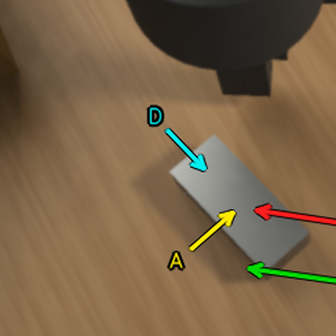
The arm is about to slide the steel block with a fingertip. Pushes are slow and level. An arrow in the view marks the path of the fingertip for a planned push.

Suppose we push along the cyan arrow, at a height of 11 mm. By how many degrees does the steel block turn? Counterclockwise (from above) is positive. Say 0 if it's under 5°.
0
